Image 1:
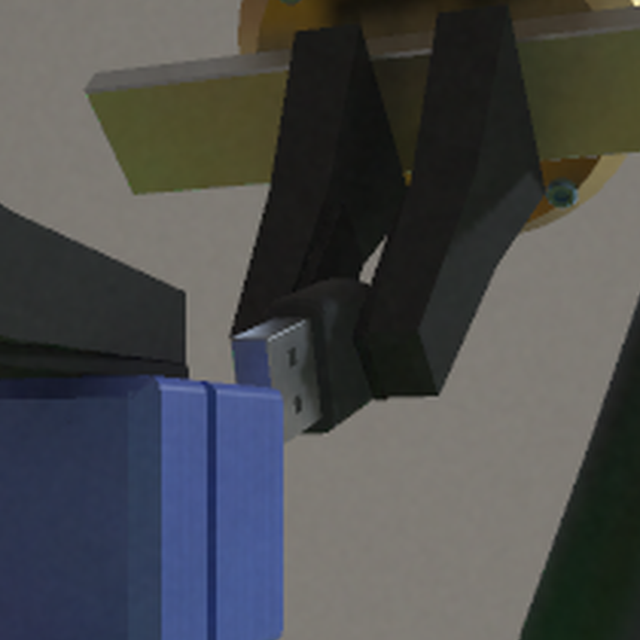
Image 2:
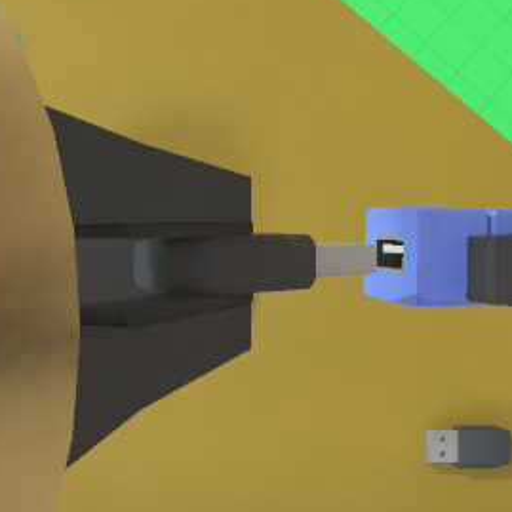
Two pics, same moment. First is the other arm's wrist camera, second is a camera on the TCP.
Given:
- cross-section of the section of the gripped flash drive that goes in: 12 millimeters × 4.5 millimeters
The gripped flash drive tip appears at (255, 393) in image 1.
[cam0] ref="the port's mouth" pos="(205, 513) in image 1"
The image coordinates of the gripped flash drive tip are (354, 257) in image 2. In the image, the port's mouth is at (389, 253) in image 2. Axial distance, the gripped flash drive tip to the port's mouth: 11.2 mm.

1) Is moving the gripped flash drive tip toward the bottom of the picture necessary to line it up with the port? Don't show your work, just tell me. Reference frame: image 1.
Yes
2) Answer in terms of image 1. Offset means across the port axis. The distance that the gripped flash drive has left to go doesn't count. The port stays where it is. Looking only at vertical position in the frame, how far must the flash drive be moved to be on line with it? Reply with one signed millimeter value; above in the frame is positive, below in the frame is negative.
-12.2 mm
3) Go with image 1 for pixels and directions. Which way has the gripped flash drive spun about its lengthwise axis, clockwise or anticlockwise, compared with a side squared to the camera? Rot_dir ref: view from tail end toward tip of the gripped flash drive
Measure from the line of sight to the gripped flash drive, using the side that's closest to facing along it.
Anticlockwise
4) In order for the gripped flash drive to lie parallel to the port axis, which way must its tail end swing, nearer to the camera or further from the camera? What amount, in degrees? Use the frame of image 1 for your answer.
2° nearer
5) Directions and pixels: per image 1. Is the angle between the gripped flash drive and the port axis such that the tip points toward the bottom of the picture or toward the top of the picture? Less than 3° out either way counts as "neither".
Down
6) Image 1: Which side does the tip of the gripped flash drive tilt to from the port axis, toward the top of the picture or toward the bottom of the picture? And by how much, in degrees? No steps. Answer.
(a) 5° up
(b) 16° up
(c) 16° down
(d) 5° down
c
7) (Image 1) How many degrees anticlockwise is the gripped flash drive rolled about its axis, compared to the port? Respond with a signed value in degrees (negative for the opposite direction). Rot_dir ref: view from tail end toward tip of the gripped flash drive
0
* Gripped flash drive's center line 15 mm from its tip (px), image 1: (308, 363)
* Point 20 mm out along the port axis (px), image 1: (292, 505)
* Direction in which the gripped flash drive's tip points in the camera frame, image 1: [-0.33, 0.27, -0.91]
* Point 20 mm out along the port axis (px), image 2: (280, 253)
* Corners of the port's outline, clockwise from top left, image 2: (376, 239), (403, 240), (403, 269), (376, 266)
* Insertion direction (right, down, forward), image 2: [0.93, 0.03, 0.37]
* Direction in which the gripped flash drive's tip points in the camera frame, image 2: [0.79, 0.02, 0.61]
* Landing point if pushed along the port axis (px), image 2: (417, 257)
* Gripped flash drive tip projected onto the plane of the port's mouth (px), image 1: (203, 388)
